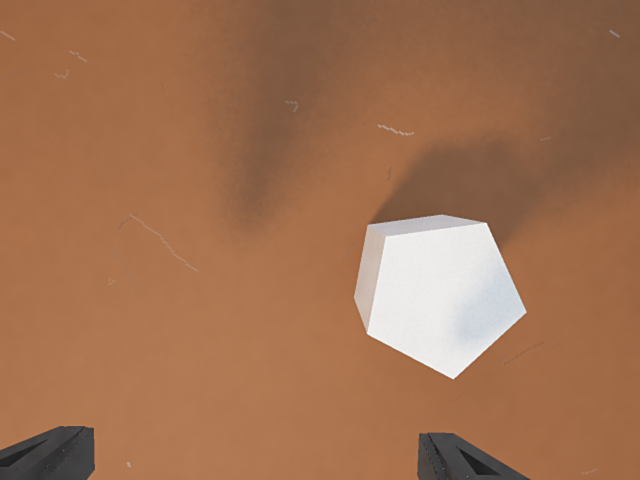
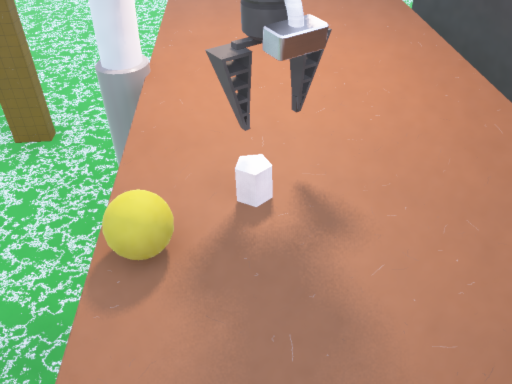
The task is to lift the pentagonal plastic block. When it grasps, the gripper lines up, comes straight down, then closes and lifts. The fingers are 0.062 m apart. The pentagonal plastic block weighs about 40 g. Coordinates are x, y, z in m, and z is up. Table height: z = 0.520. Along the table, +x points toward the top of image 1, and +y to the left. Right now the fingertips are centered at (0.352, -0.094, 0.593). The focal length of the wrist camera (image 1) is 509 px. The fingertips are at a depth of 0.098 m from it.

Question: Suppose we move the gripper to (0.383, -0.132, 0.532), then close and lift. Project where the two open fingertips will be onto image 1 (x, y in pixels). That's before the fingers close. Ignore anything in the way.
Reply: (301, 252) and (504, 257)

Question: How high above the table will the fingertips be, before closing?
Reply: 0.012 m

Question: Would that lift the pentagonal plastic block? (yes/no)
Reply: yes

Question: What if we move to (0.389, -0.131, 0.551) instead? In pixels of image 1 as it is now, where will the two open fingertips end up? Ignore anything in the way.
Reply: (295, 237) and (527, 242)

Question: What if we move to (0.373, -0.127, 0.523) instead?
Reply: (287, 278) and (478, 282)

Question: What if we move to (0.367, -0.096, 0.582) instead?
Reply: (124, 355) and (420, 361)
